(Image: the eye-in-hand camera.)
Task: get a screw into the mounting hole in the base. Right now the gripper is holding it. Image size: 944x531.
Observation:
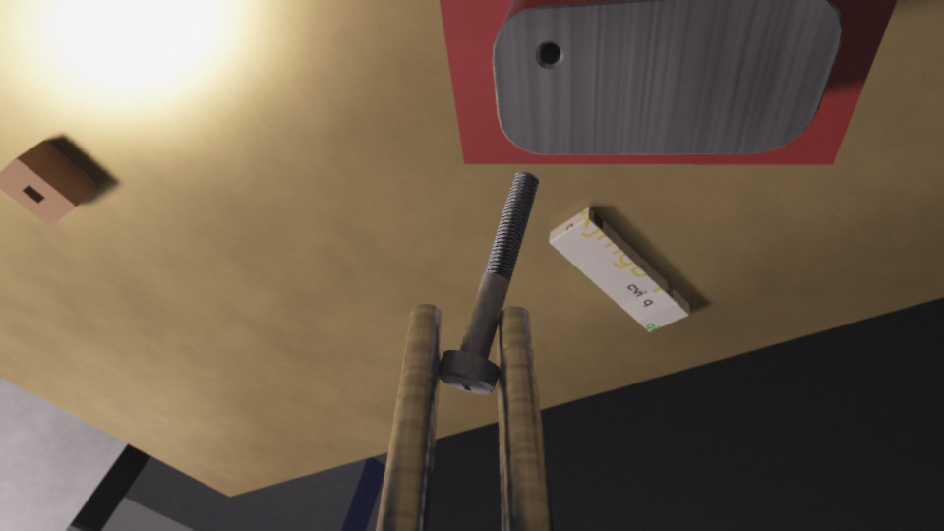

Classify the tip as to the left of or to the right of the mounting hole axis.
Right
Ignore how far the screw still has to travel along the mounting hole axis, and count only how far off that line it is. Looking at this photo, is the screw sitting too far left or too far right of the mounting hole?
It's sitting too far right.
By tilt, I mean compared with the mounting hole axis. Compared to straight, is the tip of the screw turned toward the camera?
Yes
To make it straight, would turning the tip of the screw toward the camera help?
No
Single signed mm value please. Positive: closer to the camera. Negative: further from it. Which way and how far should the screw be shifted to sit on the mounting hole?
2.0
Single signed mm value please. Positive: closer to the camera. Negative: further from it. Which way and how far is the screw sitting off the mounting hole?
-2.0
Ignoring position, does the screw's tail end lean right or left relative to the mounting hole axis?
Left
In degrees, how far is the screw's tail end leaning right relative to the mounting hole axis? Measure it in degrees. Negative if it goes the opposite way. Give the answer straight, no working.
-4
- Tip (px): [526, 179]
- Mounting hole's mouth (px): [549, 55]
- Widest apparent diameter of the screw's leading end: 26 px
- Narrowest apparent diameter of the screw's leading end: 15 px
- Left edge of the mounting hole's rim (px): [539, 53]
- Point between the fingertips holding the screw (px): [470, 331]
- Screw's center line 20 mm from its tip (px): [491, 295]
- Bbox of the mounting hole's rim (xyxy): [539, 44, 560, 65]
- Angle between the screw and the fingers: 31°
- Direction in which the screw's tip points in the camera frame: [0.28, -0.86, 0.42]
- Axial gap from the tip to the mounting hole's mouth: 42.9 mm
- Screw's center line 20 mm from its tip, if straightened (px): [507, 269]
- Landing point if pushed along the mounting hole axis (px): [551, 65]
